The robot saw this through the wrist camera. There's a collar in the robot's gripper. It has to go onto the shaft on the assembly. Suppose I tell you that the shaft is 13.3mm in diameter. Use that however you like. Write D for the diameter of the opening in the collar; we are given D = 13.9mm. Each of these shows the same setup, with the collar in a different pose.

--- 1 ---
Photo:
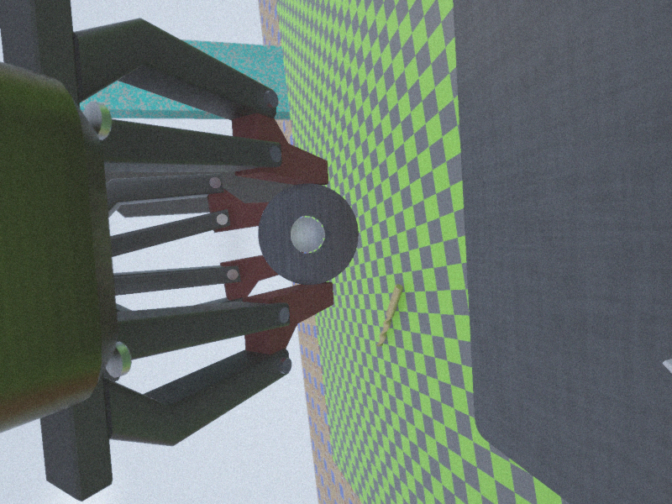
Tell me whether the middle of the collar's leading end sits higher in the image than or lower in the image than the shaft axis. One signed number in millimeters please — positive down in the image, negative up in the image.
0
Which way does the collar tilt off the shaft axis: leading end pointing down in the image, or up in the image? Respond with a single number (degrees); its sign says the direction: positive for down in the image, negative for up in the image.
0
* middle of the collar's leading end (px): (306, 234)
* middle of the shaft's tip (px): (306, 234)
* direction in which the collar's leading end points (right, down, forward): [-0.23, -0.06, 0.97]

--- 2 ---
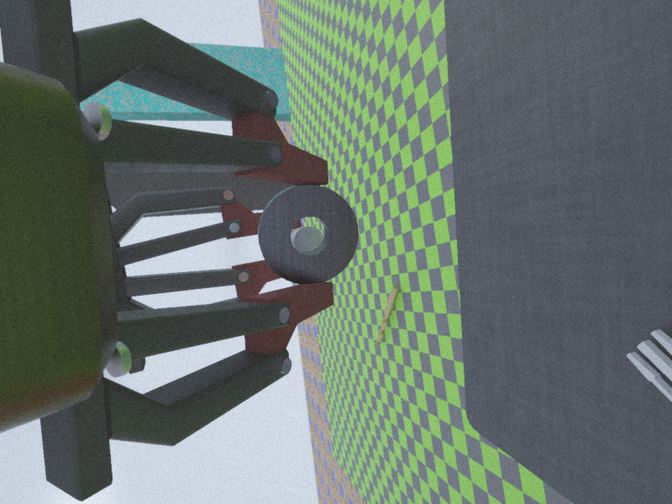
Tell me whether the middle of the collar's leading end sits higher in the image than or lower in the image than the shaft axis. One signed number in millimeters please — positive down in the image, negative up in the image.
-4
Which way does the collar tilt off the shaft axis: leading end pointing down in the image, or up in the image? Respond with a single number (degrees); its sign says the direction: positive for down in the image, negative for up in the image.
-9
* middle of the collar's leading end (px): (306, 233)
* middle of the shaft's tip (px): (309, 241)
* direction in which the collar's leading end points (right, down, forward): [-0.24, -0.22, 0.95]

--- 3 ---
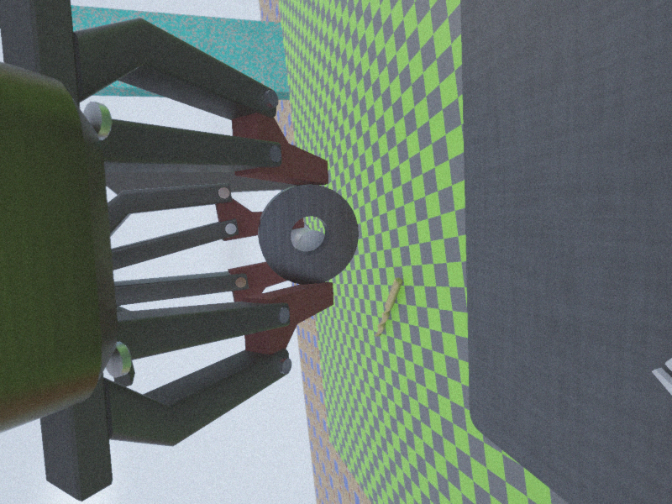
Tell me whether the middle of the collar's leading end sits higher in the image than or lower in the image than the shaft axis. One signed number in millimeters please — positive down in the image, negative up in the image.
-6
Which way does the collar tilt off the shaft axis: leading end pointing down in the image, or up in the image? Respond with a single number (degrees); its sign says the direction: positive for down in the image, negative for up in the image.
-5
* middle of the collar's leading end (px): (306, 233)
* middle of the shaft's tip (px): (313, 247)
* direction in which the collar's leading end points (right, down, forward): [-0.25, -0.20, 0.95]

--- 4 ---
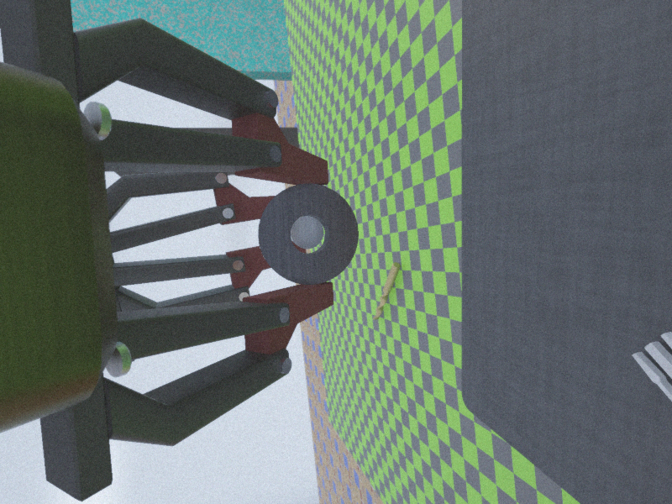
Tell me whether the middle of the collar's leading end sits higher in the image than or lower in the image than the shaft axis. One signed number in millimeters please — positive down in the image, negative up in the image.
0
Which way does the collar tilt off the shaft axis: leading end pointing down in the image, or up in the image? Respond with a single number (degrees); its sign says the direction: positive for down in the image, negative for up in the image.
+6
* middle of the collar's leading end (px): (306, 234)
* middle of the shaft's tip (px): (307, 232)
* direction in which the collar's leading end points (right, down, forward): [-0.23, -0.06, 0.97]

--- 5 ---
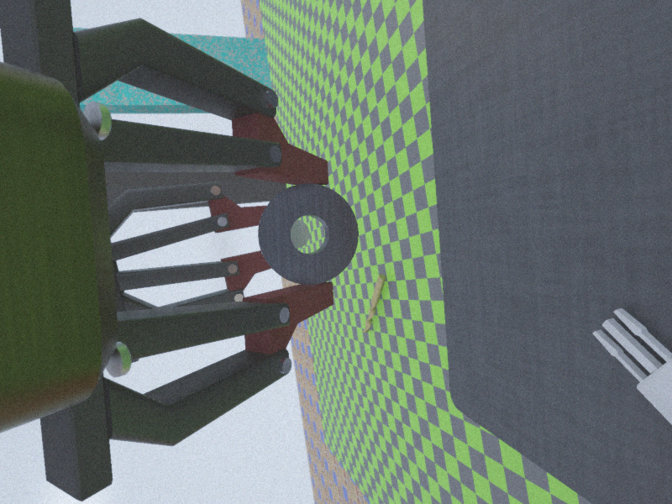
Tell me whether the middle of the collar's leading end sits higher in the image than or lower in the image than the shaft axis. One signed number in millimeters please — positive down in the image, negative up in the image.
0
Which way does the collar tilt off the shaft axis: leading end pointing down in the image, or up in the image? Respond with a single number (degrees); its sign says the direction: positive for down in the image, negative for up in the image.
+1
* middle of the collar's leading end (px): (306, 234)
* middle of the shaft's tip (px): (295, 233)
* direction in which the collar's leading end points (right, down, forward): [-0.23, -0.06, 0.97]

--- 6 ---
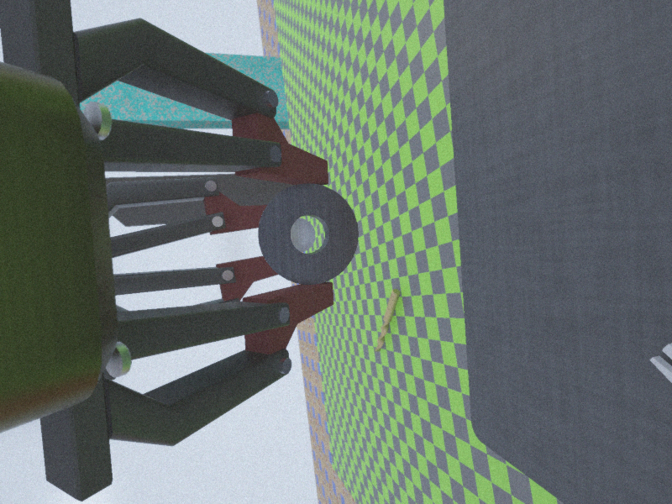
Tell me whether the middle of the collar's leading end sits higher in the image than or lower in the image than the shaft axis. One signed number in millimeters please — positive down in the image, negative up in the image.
0
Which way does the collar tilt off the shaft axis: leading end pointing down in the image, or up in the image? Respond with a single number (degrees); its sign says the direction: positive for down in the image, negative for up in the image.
-1
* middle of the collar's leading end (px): (306, 234)
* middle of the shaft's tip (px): (298, 235)
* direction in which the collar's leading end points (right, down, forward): [-0.23, -0.06, 0.97]

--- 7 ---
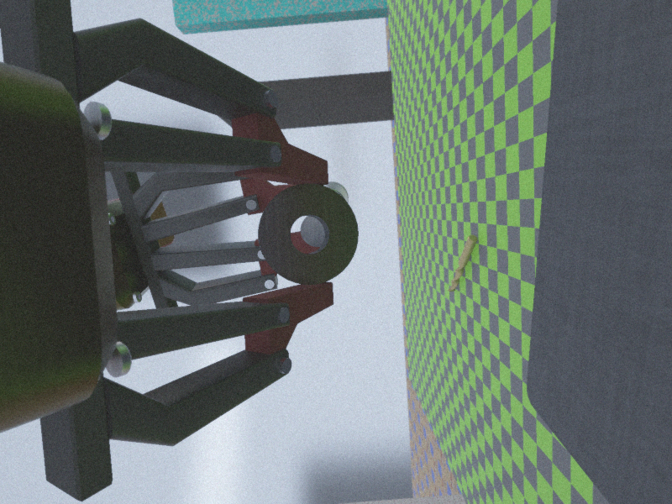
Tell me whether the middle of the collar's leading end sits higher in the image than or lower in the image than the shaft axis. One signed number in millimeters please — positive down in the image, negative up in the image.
0
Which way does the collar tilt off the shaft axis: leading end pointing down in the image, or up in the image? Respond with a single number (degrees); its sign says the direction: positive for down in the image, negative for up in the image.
+13
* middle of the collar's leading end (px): (306, 234)
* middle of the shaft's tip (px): (317, 230)
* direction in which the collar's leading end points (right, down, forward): [-0.23, -0.06, 0.97]

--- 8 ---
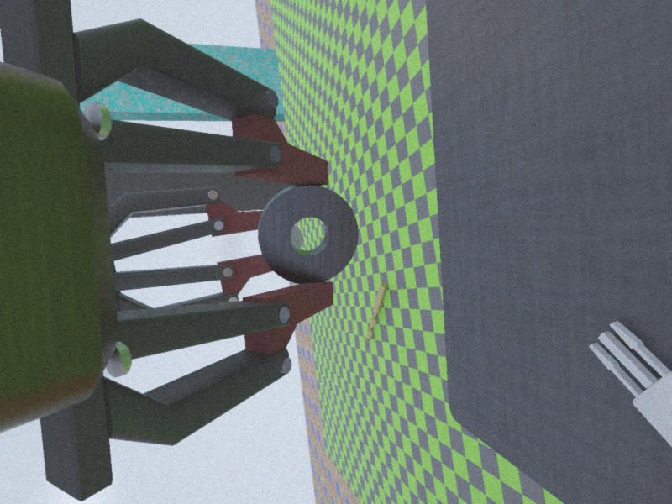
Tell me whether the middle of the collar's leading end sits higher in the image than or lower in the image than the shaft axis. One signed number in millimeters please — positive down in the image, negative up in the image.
-3
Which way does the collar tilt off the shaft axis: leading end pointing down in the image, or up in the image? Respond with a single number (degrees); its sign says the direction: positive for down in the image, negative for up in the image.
-12
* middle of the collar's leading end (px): (306, 232)
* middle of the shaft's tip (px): (288, 238)
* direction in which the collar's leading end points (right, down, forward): [-0.23, -0.27, 0.94]
